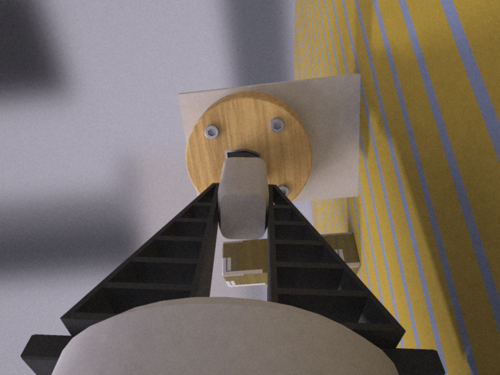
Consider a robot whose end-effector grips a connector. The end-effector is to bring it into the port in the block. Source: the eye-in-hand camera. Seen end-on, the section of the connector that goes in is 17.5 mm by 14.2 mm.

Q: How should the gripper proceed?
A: Twist the connector 7 degrees anticlockwise, as seen from its rear end. Then guide it straight in.
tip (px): x=244, y=170
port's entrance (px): x=245, y=169
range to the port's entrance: 16.1 cm
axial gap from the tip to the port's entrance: 1 mm
